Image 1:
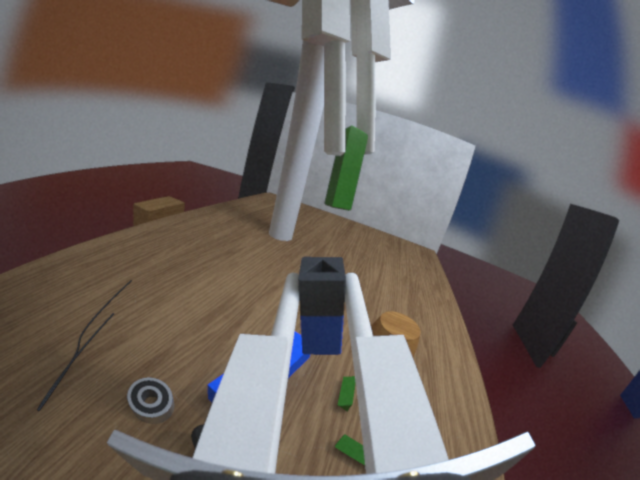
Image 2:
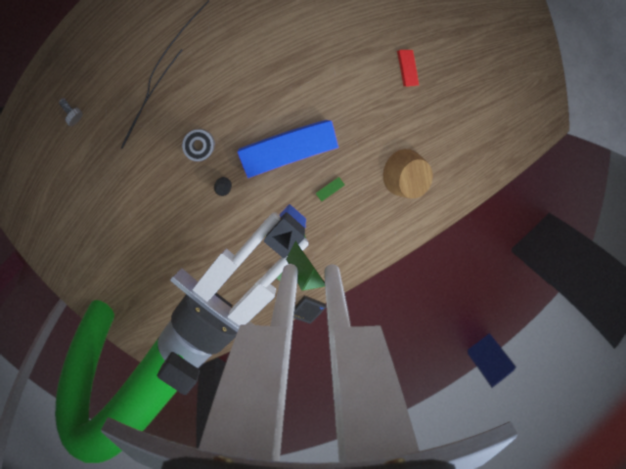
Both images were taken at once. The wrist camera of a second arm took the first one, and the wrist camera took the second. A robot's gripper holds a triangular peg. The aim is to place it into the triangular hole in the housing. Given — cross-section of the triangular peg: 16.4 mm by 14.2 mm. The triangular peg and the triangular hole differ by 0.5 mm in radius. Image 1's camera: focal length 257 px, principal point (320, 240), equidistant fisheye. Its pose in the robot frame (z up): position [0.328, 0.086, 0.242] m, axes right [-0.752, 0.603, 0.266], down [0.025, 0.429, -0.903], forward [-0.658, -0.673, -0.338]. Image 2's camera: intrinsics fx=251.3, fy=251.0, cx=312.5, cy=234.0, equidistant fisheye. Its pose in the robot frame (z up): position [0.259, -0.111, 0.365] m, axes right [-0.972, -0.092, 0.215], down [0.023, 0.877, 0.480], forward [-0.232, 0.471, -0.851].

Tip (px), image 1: (335, 207)
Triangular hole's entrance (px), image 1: (322, 267)
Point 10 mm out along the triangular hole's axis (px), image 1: (322, 251)
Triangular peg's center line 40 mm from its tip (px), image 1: (351, 138)
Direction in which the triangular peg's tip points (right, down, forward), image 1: [-0.22, 0.96, 0.17]
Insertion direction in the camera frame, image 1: [0.00, 0.93, 0.38]
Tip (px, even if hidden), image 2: (295, 251)
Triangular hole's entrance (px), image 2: (283, 239)
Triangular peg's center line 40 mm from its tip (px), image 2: (312, 277)
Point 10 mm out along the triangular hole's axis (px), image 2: (282, 243)
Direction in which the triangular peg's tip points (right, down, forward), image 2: [-0.30, -0.33, 0.89]
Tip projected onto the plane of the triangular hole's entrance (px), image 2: (298, 236)
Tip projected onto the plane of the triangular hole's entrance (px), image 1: (334, 259)

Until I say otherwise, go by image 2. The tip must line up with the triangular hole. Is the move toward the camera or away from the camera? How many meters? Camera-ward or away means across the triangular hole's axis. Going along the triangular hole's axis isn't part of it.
Away, 0.0054 m

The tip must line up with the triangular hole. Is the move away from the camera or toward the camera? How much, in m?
Away, 0.0054 m

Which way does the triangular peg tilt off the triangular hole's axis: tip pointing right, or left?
Left

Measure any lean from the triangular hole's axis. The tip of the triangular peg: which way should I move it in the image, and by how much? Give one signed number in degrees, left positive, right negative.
-17°

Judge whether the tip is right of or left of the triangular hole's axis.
Right

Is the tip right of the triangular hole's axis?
Yes

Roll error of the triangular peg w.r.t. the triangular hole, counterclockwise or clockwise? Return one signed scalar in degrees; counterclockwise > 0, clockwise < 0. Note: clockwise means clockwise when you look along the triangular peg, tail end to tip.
44

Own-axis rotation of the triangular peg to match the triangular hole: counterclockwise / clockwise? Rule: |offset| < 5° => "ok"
Clockwise
